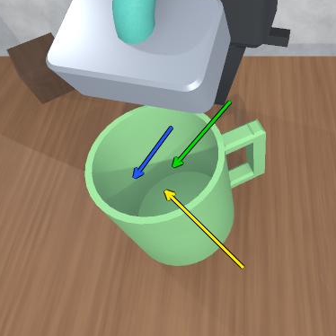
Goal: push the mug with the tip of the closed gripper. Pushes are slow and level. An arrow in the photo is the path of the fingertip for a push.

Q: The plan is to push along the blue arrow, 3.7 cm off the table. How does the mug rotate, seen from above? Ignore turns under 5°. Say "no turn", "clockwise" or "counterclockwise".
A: counterclockwise
